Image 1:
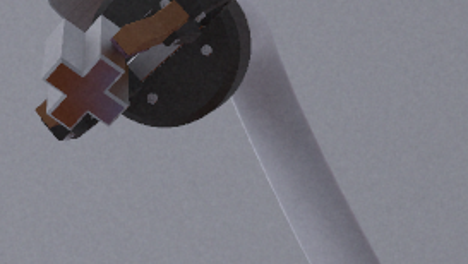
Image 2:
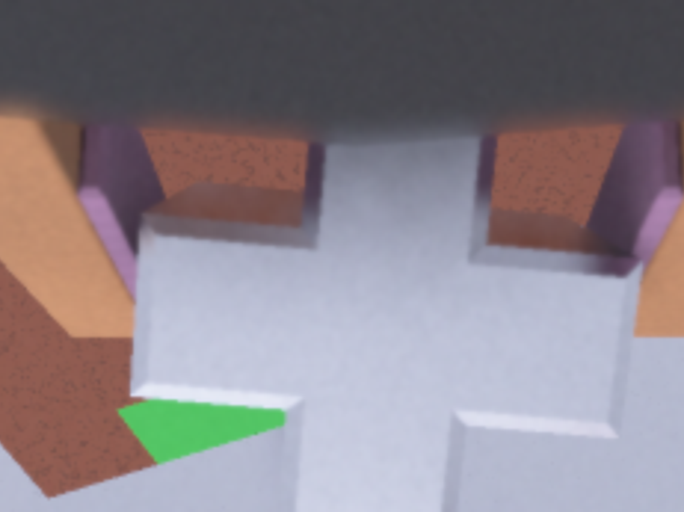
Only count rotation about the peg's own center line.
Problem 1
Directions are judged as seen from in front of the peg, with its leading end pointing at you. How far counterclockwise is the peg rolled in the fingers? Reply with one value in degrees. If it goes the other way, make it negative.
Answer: 5

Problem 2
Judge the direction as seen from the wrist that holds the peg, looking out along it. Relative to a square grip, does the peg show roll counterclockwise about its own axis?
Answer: no

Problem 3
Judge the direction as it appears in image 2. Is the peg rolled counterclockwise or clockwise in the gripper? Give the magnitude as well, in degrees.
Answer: clockwise, 5°

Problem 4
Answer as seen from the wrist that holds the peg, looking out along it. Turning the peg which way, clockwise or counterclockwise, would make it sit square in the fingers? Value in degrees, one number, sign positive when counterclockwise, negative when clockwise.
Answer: 5
